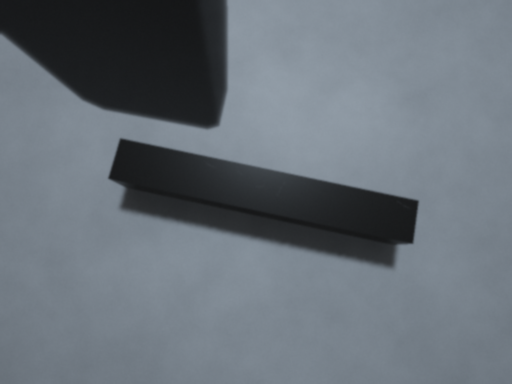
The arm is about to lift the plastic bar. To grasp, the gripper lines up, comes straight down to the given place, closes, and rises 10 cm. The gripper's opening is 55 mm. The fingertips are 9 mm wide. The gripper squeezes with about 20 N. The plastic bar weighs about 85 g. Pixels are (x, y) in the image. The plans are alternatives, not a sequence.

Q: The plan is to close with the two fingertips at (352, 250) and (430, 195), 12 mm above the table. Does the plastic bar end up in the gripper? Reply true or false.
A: false

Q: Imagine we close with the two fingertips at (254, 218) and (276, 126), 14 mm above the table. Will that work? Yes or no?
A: Yes

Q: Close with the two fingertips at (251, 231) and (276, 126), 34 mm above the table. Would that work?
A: No

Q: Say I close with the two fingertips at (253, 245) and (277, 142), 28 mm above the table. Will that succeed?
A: No

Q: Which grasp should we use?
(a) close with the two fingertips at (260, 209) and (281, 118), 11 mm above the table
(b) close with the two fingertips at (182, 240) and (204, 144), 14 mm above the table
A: (b)
